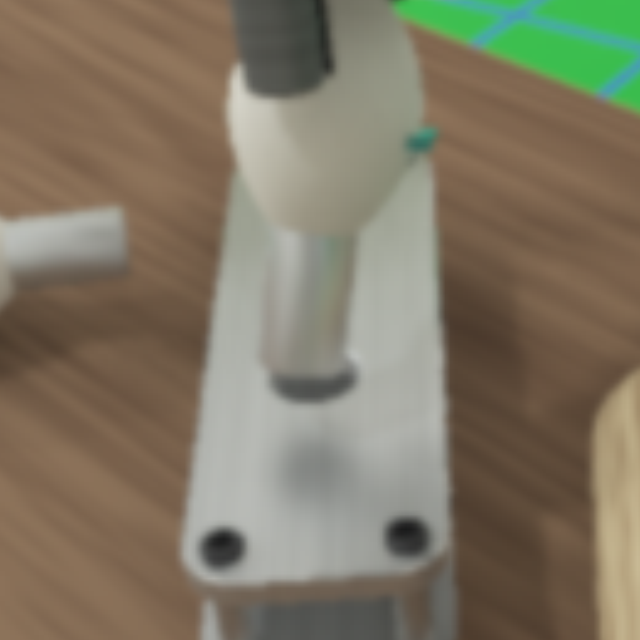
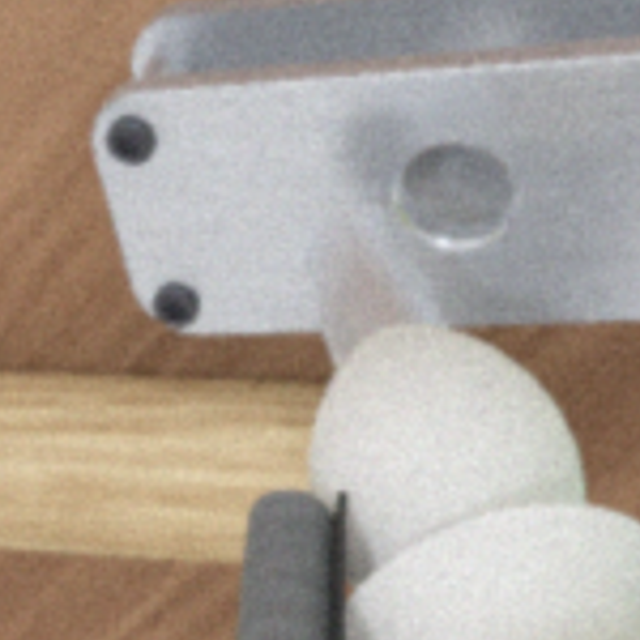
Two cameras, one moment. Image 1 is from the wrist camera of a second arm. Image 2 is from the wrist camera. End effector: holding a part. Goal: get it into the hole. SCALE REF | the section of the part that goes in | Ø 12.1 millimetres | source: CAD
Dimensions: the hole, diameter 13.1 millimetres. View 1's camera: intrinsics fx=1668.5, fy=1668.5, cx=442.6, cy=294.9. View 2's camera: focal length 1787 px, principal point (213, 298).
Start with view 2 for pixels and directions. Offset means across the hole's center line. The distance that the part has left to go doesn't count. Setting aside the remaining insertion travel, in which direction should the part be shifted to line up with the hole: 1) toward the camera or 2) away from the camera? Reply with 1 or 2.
1

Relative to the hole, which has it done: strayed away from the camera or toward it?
away

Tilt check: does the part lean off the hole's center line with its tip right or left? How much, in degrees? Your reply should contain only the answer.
25° left

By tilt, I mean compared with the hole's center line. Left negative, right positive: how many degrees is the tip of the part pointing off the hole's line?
-25°

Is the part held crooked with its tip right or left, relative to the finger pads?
Left

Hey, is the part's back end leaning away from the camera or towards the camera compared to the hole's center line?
Away

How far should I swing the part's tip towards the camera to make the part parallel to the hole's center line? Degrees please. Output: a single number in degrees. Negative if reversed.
-2

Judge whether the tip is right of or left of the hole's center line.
Left
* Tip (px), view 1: (300, 365)
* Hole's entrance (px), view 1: (314, 372)
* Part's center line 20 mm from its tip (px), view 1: (315, 222)
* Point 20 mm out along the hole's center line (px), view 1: (300, 258)
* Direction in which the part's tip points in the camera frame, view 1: [-0.11, 0.97, 0.22]
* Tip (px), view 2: (351, 244)
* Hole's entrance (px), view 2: (455, 196)
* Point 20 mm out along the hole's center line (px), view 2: (431, 303)
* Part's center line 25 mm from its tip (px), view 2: (414, 406)
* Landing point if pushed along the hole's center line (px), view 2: (365, 197)
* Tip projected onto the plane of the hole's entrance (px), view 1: (307, 418)
